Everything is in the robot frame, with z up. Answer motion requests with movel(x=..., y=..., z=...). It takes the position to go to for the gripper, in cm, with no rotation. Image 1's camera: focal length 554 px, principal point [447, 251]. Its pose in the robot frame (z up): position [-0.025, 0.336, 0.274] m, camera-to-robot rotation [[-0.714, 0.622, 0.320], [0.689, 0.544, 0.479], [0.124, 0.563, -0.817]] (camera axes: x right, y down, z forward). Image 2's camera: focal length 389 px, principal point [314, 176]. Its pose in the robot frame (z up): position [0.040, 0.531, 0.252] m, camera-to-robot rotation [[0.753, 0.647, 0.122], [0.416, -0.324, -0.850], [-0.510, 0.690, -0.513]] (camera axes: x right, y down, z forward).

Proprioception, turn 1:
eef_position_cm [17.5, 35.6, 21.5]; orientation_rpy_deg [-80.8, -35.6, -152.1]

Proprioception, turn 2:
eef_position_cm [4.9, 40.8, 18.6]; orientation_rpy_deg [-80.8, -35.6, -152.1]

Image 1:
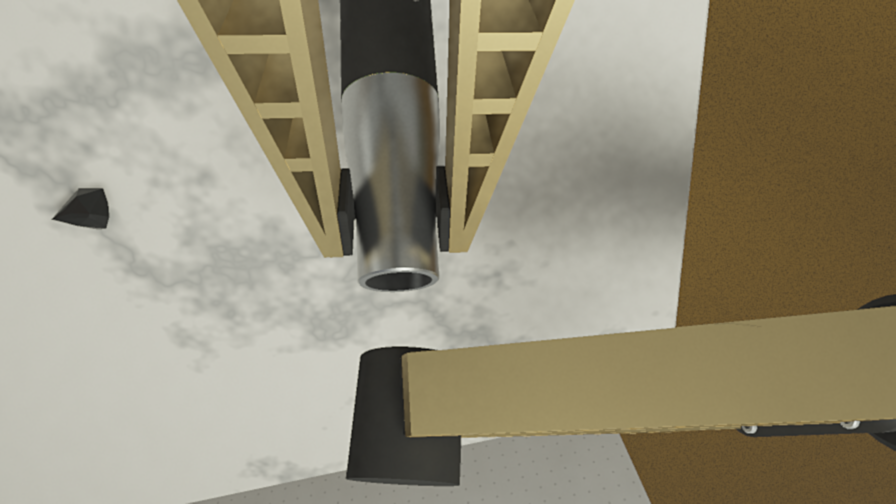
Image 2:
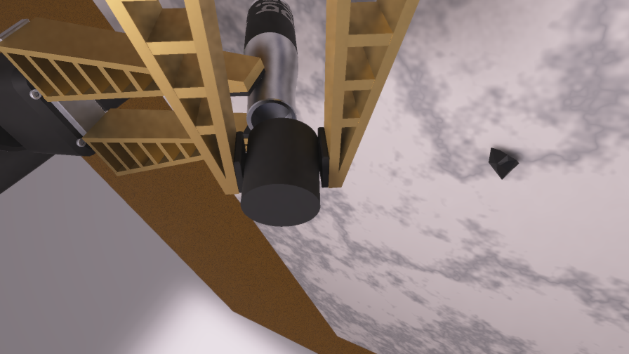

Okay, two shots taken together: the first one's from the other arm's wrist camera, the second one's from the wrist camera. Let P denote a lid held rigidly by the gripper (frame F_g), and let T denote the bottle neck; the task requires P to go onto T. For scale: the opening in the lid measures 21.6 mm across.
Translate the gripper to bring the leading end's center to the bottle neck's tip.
movel(x=4.0, y=39.6, z=17.4)
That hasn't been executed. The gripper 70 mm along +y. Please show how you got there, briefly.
Now at [4.9, 40.8, 18.6]
Move by [0.0, 7.0, 0.0]
x: 4.9 + 0.0 = 4.9
y: 40.8 + 7.0 = 47.8
z: 18.6 + 0.0 = 18.6
=> movel(x=4.9, y=47.8, z=18.6)
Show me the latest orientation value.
[-80.8, -35.6, -152.1]
